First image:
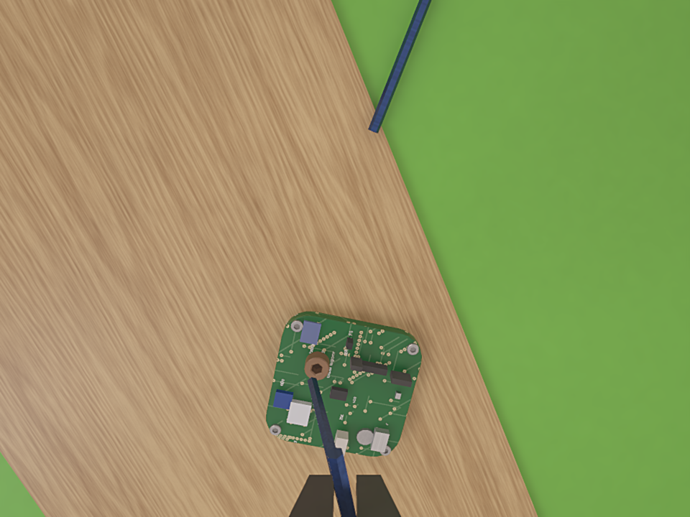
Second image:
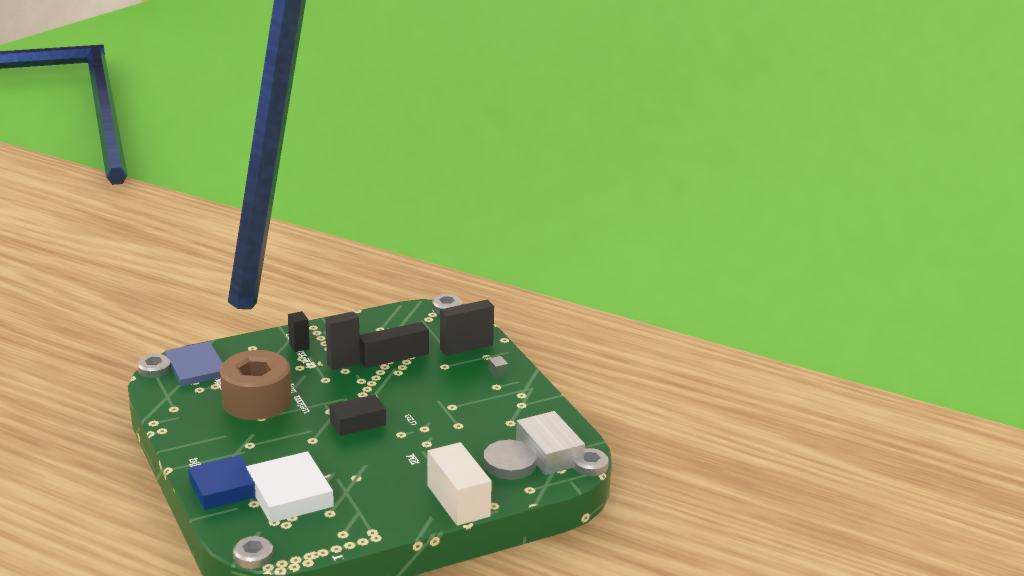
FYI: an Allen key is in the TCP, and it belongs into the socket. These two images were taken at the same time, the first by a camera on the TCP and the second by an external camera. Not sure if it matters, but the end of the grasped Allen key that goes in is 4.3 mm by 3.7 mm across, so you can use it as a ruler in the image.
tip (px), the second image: (242, 304)
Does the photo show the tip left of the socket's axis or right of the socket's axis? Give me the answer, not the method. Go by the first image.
left
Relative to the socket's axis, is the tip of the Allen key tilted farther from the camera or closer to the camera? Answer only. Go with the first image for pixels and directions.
closer
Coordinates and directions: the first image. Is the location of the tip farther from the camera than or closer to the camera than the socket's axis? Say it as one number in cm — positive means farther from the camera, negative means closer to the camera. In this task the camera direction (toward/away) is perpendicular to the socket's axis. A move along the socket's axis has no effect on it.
-0.02
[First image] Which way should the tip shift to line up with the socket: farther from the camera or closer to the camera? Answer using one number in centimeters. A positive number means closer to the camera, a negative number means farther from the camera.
-0.02
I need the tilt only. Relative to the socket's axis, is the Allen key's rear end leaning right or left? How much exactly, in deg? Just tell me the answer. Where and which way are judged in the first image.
right, 11 degrees
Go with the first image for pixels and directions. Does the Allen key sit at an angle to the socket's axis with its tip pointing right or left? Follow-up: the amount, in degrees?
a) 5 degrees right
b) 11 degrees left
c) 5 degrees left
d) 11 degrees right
b
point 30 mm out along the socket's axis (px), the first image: (313, 407)
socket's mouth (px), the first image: (316, 369)
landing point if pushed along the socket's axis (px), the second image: (245, 367)
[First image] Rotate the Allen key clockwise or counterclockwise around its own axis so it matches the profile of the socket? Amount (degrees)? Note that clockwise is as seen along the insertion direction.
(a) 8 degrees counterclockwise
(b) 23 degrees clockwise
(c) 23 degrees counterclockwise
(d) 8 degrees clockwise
b
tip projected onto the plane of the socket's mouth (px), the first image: (313, 368)
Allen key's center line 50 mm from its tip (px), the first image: (334, 466)
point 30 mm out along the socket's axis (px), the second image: (244, 184)
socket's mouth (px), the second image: (254, 366)
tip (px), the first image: (312, 381)
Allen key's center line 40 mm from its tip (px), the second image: (283, 43)
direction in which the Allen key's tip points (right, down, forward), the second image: [-0.21, 0.89, 0.40]
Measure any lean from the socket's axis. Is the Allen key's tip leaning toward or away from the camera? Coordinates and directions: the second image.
It's leaning toward the camera.
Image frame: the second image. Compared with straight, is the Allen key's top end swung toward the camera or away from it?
The top end is swung away from the camera.
